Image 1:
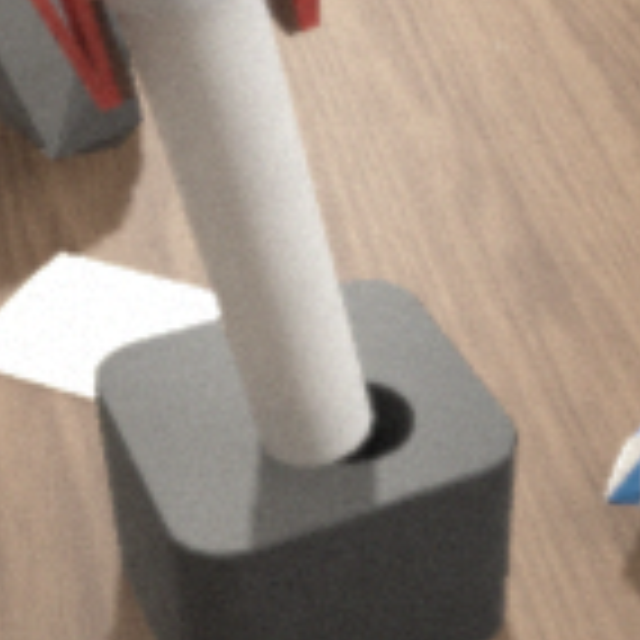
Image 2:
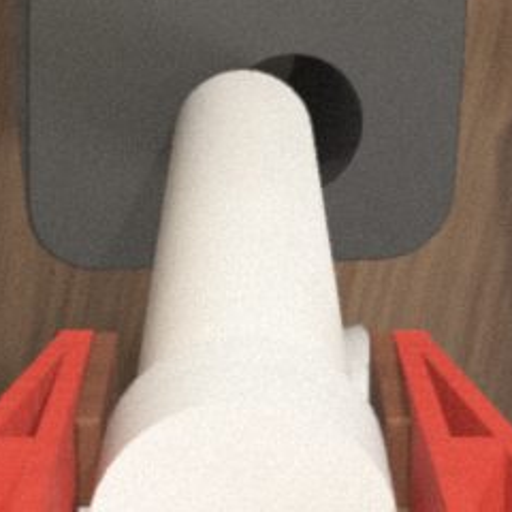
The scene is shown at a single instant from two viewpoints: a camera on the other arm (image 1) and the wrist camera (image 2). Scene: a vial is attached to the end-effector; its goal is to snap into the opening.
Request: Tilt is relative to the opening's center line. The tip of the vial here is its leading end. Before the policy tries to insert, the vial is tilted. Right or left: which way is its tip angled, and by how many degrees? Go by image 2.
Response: Right, 10 degrees
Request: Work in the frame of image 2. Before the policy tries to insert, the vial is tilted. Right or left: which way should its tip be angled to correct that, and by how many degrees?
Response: Left, 10 degrees
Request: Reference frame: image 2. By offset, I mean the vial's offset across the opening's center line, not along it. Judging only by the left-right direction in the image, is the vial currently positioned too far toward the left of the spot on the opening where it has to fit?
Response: Yes
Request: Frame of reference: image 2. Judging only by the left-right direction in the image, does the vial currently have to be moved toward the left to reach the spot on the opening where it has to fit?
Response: No
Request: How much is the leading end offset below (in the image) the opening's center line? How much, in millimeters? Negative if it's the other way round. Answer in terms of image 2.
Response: 0.4
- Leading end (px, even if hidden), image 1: (316, 427)
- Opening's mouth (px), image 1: (353, 420)
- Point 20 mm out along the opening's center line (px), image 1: (352, 342)
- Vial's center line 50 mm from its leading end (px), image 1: (258, 230)
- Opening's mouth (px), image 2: (290, 126)
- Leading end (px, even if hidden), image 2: (243, 134)
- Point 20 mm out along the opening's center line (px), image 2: (319, 165)
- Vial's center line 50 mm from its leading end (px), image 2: (243, 254)
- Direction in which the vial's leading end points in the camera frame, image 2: [0.00, -0.21, 0.98]
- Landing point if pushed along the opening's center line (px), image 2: (241, 131)
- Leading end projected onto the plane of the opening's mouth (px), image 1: (316, 434)
